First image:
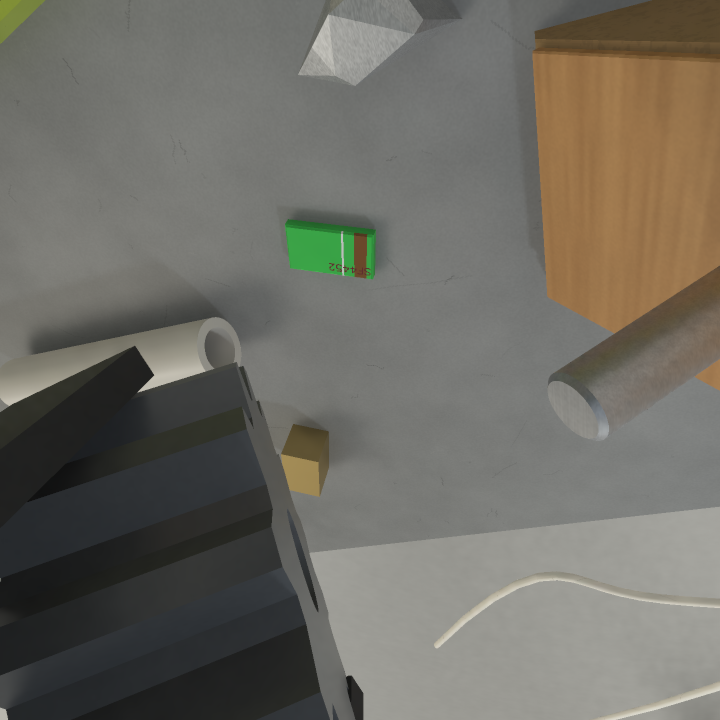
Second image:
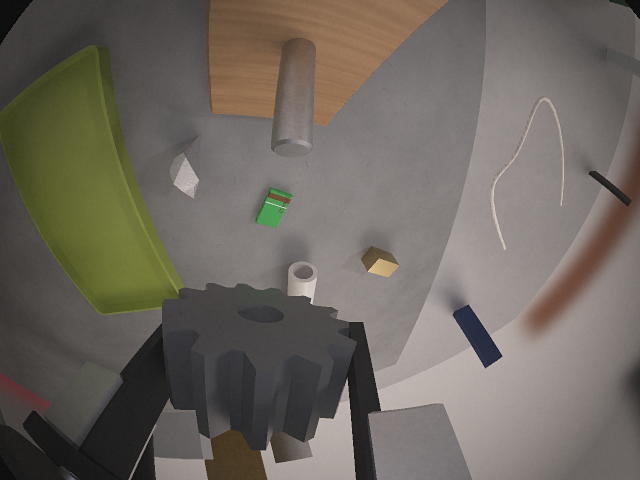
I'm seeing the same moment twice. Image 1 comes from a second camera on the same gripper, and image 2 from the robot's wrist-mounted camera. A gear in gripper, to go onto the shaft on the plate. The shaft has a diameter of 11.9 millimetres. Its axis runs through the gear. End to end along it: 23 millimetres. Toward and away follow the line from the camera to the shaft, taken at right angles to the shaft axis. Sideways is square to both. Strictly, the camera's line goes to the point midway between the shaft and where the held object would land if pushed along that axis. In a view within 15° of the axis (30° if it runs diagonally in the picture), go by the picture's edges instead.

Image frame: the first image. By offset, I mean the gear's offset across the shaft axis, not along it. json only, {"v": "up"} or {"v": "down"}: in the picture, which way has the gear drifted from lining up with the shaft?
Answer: {"v": "up"}

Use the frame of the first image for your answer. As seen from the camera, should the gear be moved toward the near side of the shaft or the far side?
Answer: far

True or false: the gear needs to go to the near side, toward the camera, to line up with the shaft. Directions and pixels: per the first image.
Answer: False

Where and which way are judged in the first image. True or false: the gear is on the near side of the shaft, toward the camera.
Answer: True

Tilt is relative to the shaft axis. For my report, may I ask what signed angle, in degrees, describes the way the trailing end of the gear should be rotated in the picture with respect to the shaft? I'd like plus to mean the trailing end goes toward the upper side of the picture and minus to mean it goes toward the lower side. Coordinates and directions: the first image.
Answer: -12°
